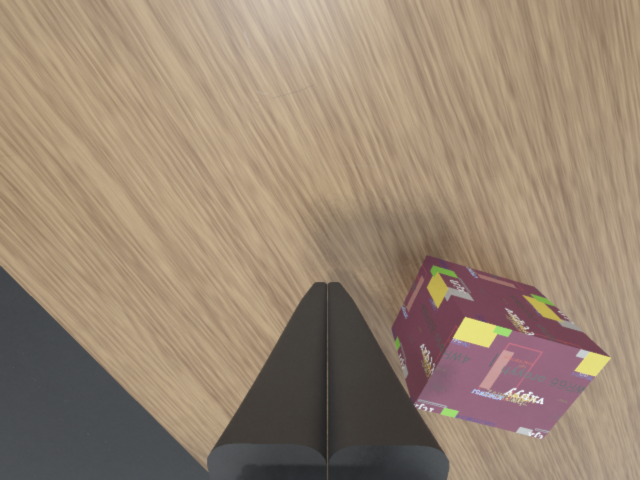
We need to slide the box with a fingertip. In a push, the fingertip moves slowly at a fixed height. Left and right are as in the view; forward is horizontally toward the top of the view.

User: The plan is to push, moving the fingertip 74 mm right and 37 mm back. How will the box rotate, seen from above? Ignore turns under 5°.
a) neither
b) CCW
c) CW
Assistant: a

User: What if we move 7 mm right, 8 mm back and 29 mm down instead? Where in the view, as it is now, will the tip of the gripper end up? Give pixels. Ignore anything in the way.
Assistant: (338, 280)

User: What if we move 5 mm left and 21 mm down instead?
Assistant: (317, 274)
